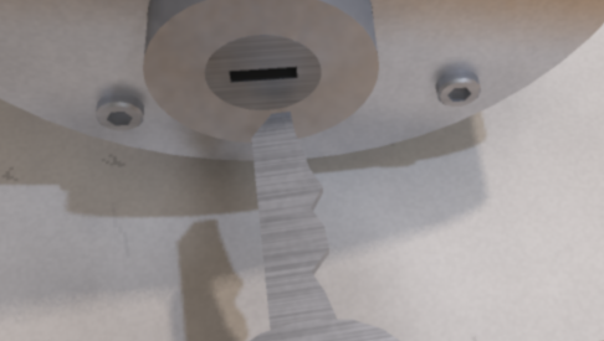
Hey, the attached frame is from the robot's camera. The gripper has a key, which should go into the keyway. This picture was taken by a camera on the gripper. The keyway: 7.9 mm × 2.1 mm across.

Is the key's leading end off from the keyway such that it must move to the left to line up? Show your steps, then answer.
Tip at [281, 116], keyway at [263, 74]
Gap along the axis ≈ 1.9 mm
Pushed straight in, it lands at [281, 103]
Its miss has a component of 16.4 px to the right
Scale that way ≈ 8.4 px/mm
Offset = 16.4 / 8.4 = 2.0 mm
Answer: Yes
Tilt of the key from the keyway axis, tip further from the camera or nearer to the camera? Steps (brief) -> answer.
If it were straight, the key would be seen about 52° from end-on
It's seen about 59° from end-on
Its back end leans 59 - 52 = 7° further from the camera, so its tip points nearer to the camera
Answer: Nearer
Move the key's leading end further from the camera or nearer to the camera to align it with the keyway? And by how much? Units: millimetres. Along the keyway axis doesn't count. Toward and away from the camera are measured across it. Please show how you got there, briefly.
Tip at [281, 116], keyway at [263, 74]
Gap along the axis ≈ 1.9 mm
Pushed straight in, it lands at [281, 103]
Its miss has a component of 30.1 px further from the camera
Scale that way ≈ 5.3 px/mm
Offset = 30.1 / 5.3 = 5.7 mm
Answer: 5.7 mm nearer
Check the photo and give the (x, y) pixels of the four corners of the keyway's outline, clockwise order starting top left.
[228, 70], [296, 66], [297, 77], [230, 82]
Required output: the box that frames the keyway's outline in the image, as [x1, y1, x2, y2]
[228, 66, 297, 82]
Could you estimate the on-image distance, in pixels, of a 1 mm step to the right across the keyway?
8.6
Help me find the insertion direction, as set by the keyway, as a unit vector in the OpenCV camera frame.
[-0.12, -0.77, 0.63]
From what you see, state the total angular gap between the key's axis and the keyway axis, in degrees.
8
